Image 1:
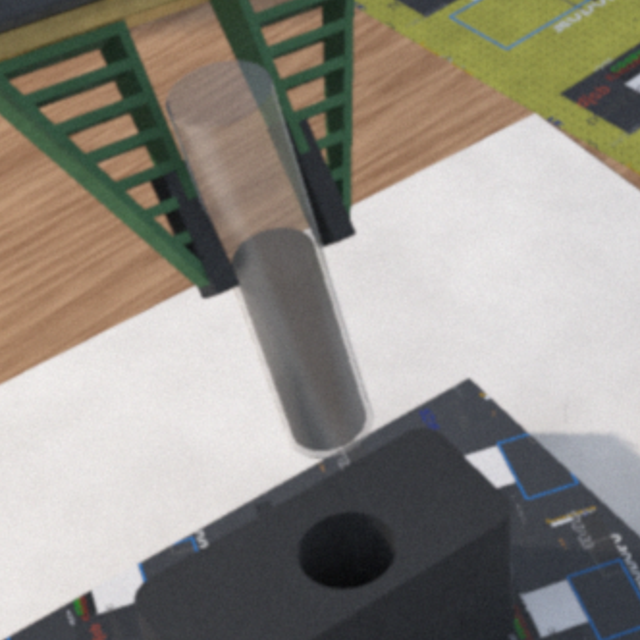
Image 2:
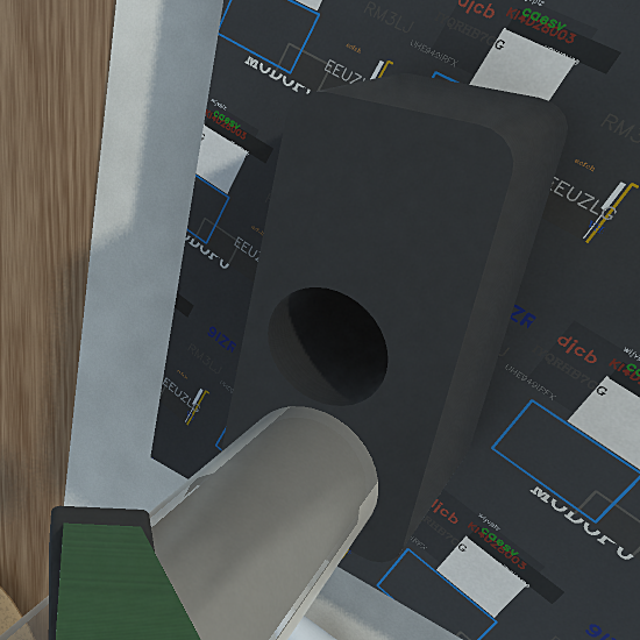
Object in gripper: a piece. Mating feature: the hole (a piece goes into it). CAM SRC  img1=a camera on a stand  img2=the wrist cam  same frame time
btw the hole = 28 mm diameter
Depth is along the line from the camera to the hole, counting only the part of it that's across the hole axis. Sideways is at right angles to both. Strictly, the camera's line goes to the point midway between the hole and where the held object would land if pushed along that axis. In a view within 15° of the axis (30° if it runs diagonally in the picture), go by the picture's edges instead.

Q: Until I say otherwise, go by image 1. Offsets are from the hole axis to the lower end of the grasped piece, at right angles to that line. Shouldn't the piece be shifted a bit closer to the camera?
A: Yes
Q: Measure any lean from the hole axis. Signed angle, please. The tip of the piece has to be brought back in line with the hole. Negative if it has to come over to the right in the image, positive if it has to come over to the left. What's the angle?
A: 7°
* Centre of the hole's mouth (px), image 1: [347, 549]
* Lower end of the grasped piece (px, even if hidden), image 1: [330, 426]
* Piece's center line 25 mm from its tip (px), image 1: [309, 364]
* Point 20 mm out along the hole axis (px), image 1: [340, 504]
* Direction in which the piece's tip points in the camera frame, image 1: [0.12, 0.69, 0.71]
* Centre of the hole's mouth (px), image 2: [324, 346]
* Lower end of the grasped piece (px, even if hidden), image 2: [310, 469]
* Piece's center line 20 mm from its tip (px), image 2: [270, 513]
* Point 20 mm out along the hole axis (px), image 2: [285, 377]
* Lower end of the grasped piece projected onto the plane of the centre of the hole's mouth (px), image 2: [377, 401]
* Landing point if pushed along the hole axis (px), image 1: [341, 508]
